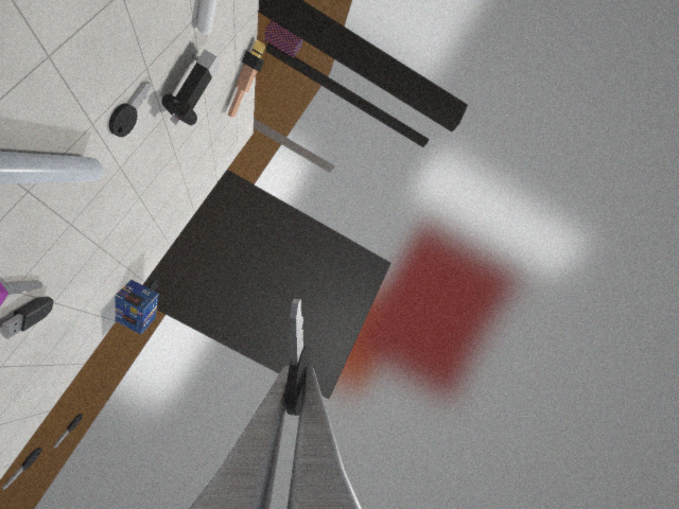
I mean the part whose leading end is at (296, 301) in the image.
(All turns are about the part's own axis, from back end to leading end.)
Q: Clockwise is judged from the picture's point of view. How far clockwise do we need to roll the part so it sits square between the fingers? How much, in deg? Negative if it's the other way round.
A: -7.4

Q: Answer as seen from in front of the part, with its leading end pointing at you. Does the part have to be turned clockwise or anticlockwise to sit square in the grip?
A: anticlockwise
